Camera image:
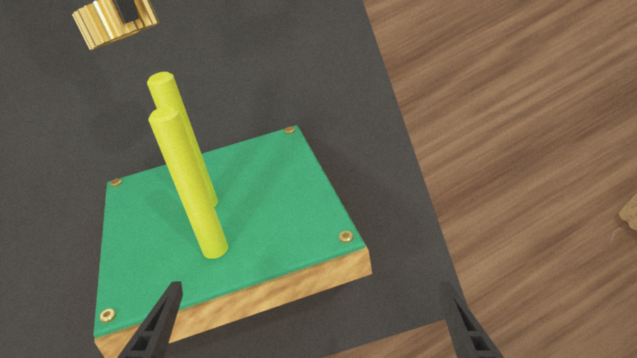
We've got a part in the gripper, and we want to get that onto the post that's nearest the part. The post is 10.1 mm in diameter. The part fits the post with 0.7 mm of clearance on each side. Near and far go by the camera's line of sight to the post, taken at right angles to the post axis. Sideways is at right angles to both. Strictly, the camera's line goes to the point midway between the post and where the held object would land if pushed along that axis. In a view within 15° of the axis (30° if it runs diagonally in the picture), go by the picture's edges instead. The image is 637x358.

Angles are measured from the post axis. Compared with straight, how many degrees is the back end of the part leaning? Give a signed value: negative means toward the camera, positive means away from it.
+18°
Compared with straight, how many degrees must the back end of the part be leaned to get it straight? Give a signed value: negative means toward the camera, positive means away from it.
-18°
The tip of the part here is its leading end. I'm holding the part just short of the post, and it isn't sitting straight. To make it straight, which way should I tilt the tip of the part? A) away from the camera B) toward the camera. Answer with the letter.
A
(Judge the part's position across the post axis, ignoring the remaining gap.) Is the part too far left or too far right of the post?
left
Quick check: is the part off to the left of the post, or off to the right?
It's off to the left.
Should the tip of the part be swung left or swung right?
It should be swung left.
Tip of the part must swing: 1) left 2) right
1
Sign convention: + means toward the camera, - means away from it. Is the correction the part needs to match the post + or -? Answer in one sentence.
The correction is +.
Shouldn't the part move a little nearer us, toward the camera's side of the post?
Yes
